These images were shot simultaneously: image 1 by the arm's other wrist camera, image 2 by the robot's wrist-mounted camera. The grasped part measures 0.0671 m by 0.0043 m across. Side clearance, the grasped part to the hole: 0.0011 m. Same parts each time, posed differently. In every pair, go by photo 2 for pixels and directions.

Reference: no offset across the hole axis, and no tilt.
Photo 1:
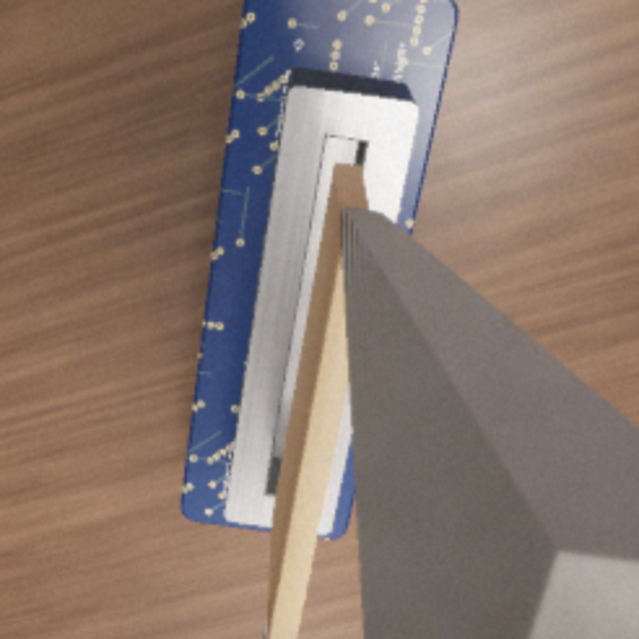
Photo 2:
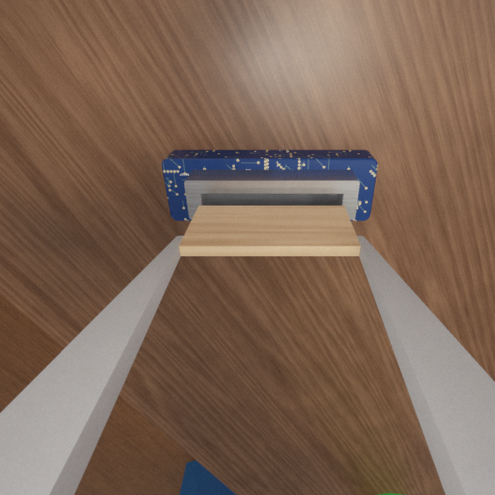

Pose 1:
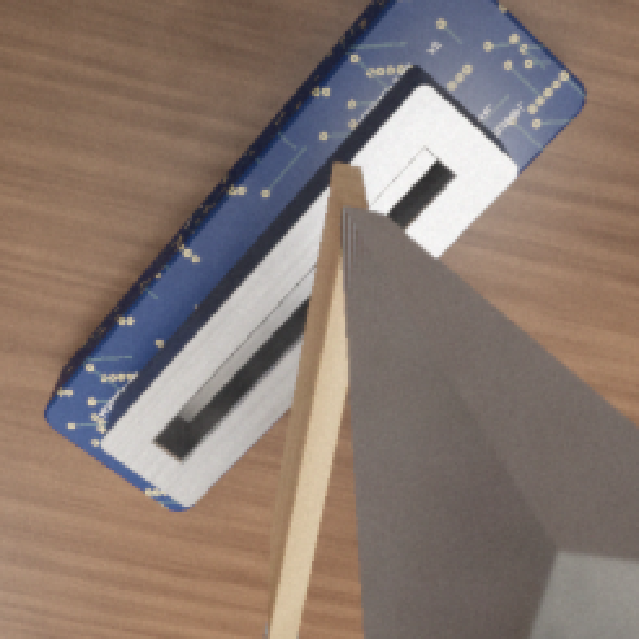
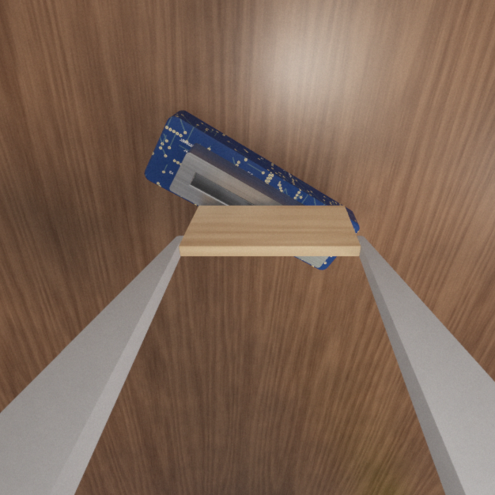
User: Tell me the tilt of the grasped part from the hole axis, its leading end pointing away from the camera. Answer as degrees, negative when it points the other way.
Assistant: 0
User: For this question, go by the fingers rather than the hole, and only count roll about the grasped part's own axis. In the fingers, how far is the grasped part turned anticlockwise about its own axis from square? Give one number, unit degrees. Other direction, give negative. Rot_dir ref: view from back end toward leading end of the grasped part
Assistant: 0
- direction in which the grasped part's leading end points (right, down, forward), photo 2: [0.00, -0.50, 0.87]

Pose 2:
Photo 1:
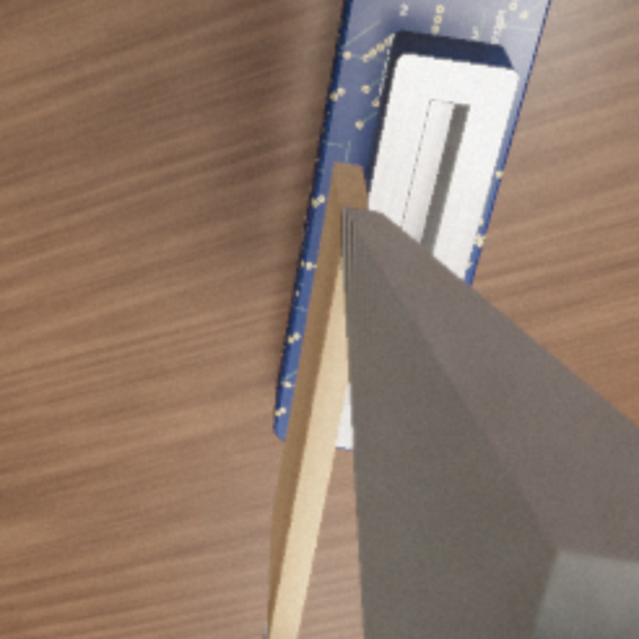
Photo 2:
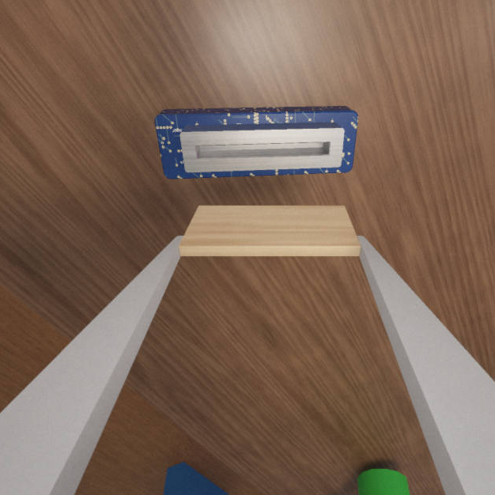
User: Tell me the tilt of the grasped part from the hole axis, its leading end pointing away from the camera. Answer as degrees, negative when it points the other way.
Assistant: +1
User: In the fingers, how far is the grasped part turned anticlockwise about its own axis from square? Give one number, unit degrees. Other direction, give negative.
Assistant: 0
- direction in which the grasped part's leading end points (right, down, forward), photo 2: [0.00, -0.50, 0.87]

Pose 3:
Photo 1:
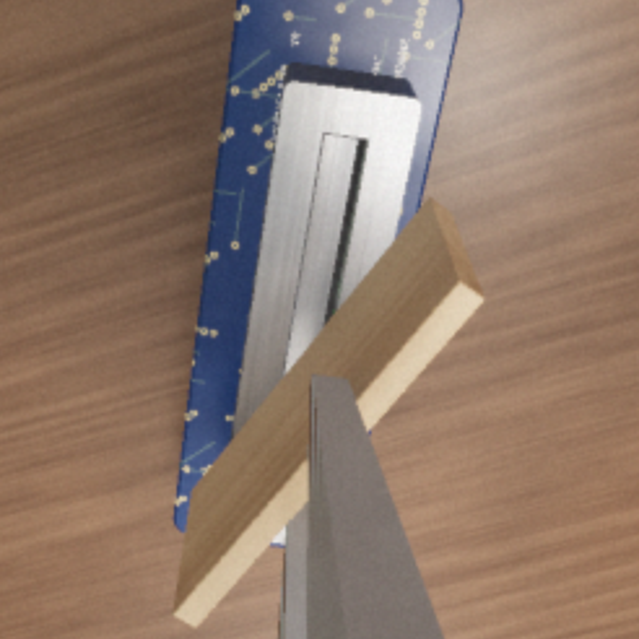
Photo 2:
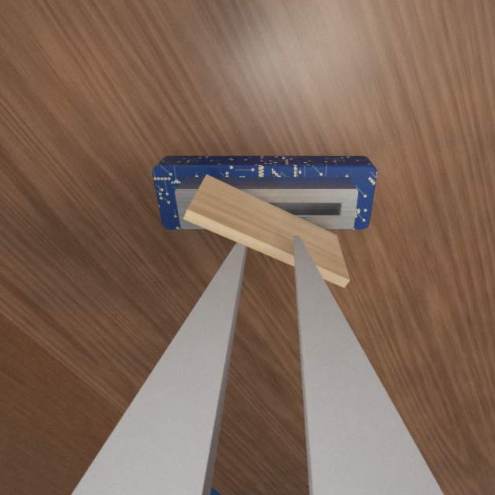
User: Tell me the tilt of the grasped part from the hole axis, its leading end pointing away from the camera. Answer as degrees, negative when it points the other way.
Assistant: 0
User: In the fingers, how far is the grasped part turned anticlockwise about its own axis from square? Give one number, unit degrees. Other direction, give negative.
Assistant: -27
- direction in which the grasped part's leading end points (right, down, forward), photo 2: [0.00, -0.49, 0.87]

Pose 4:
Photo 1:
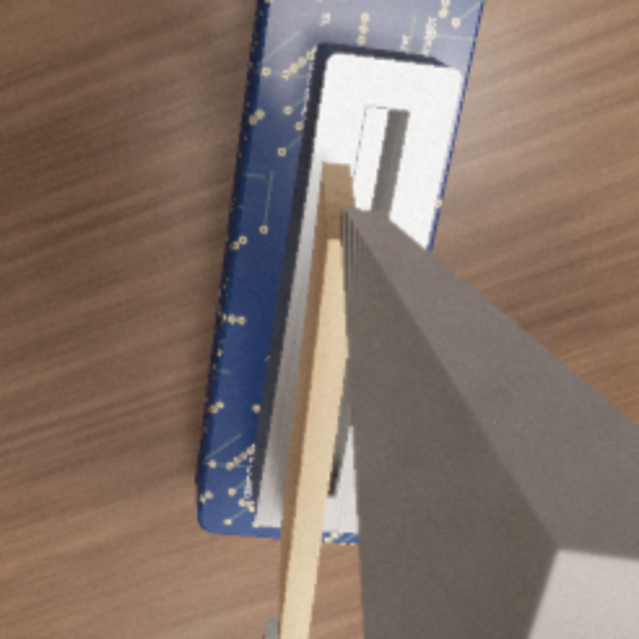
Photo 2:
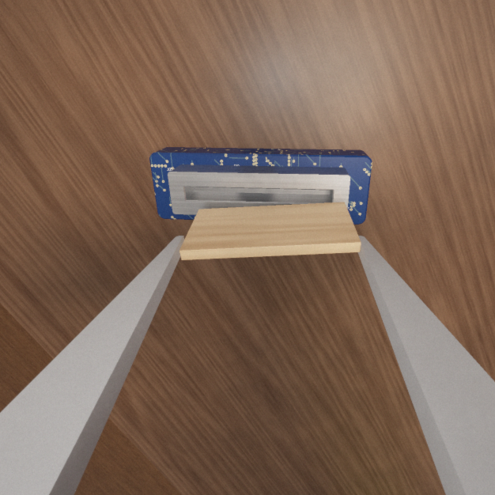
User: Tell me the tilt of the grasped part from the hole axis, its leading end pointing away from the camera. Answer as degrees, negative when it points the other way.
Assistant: -4
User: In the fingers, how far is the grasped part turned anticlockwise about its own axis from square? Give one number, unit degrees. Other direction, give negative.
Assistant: +3
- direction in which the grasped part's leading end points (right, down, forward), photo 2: [0.00, -0.50, 0.87]

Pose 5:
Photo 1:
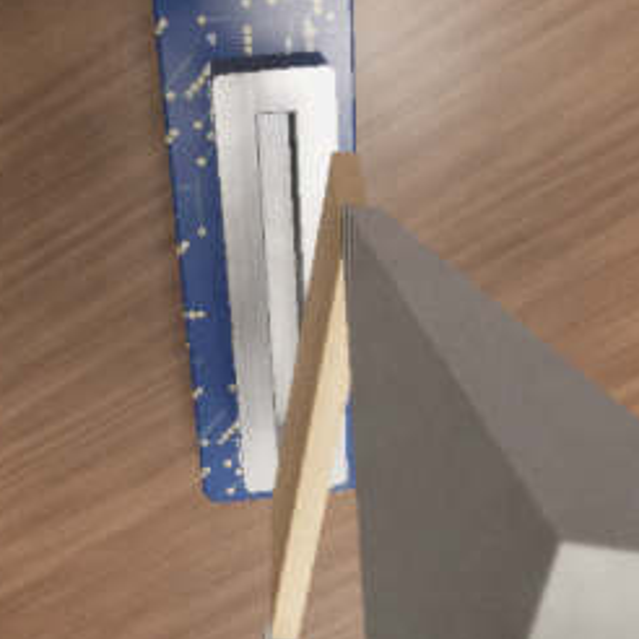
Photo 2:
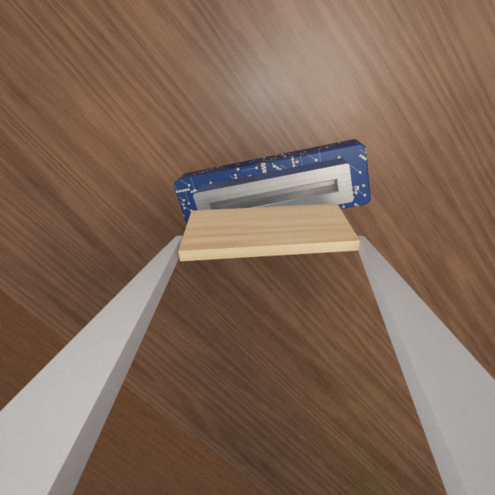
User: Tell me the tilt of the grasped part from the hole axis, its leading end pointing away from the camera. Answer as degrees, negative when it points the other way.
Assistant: -3
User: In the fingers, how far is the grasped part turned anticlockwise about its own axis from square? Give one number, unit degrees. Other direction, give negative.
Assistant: +1
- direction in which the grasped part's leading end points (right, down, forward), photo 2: [-0.09, -0.47, 0.88]
